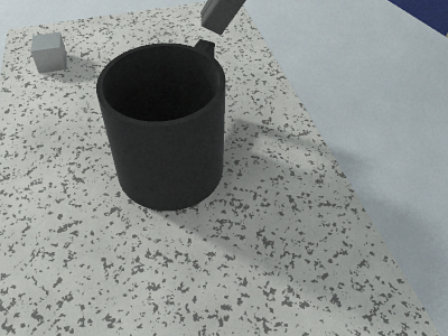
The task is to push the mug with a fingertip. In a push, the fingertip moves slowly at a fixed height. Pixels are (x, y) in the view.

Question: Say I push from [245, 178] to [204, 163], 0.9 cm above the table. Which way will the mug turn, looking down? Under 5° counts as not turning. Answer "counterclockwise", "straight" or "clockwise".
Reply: straight
